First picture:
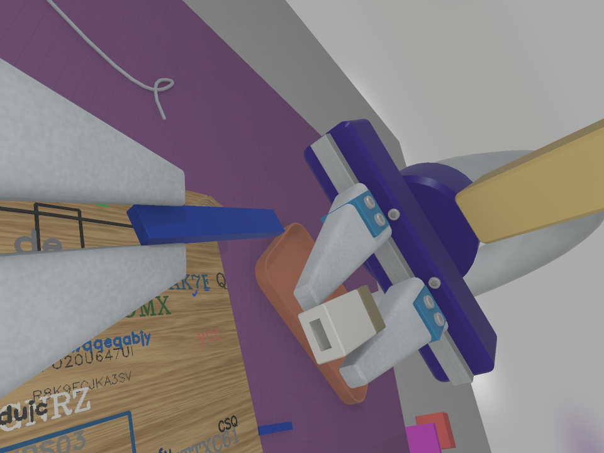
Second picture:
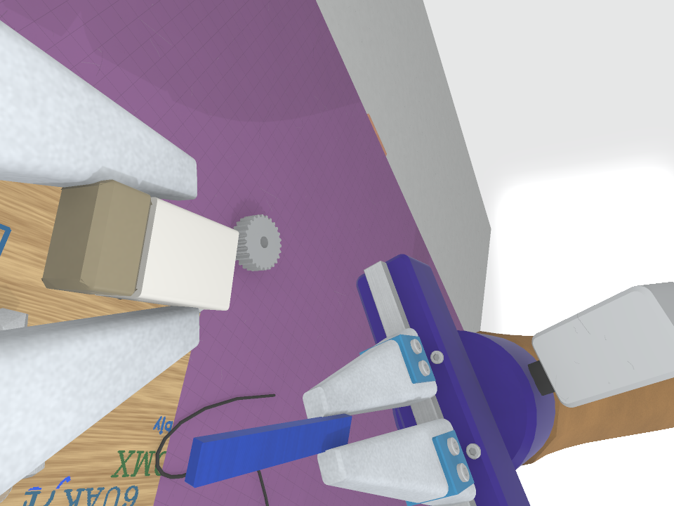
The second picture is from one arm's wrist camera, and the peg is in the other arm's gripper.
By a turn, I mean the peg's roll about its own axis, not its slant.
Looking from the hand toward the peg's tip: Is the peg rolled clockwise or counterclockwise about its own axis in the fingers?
Counterclockwise
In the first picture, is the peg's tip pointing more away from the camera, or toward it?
Away
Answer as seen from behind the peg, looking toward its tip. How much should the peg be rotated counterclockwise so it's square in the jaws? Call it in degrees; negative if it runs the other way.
-32
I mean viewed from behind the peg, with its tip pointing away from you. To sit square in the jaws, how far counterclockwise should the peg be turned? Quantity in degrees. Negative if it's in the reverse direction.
-32
